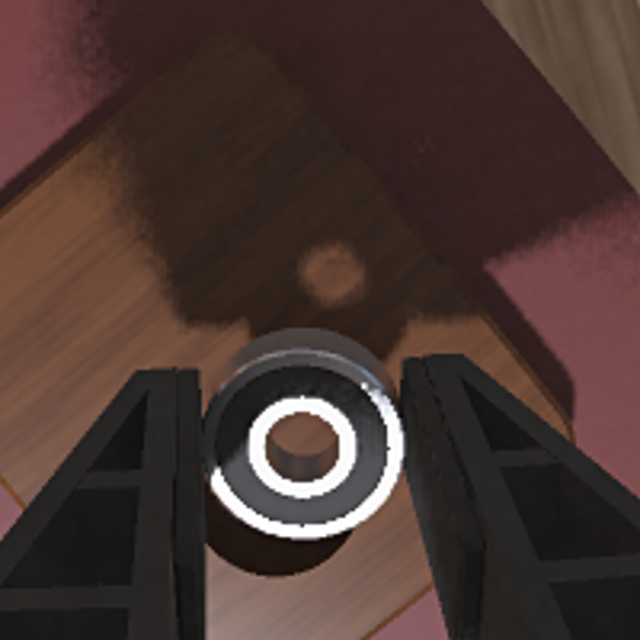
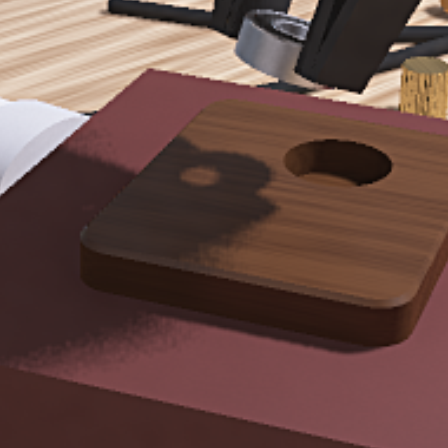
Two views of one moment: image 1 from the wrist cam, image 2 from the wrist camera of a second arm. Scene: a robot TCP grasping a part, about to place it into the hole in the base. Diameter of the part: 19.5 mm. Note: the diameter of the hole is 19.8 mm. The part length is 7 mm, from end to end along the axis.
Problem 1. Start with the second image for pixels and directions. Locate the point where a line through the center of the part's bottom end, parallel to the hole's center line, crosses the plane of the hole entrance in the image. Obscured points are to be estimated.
(282,167)
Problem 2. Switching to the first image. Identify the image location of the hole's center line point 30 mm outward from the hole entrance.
(277,542)
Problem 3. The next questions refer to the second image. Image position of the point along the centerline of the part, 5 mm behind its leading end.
(296,40)
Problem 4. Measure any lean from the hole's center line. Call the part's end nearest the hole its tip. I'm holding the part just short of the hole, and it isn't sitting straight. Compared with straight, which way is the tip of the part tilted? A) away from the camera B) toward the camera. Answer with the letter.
B
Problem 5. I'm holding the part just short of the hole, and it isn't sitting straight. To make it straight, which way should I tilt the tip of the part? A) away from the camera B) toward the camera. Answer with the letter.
A
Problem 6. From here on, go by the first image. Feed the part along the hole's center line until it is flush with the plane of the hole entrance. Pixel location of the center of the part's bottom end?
(299,403)
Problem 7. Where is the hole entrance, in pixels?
(275,492)
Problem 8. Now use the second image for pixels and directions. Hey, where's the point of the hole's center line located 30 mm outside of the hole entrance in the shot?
(348,6)
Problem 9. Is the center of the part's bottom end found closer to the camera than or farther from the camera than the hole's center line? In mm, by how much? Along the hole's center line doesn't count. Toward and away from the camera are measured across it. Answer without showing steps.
3 mm closer
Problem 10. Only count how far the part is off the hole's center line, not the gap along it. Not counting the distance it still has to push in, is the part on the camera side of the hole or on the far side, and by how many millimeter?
On the camera side, 3 mm.
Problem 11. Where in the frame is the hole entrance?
(338,162)
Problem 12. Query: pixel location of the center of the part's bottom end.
(287,66)
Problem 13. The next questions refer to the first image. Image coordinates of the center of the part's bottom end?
(304,421)
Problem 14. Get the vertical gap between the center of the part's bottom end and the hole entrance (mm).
19
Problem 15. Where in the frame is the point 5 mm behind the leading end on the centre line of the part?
(302,440)
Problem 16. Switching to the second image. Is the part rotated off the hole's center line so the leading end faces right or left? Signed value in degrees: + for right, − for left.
-15
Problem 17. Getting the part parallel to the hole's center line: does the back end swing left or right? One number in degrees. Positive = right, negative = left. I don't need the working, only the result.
-15
